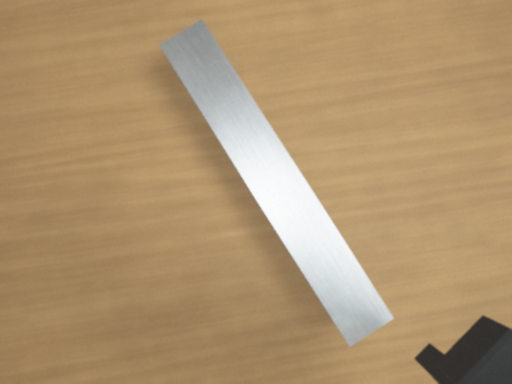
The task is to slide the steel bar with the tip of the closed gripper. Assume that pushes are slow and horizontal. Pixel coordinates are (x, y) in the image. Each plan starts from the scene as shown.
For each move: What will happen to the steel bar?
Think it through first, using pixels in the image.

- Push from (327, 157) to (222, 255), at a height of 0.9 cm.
Center of mass: (272, 181)
Looking along the push, its line passes 1.2 cm left of the center of mass.
Pushing on the left turns it clockwise.
Answer: It slides, and turns clockwise by about 25° (seen from above).

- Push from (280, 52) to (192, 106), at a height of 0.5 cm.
Center of mass: (272, 181)
Looking along the push, its line passes 6.5 cm right of the center of mass.
Pushing on the right turns it counterclockwise.
Answer: It slides, and turns counterclockwise by about 20° (seen from above).
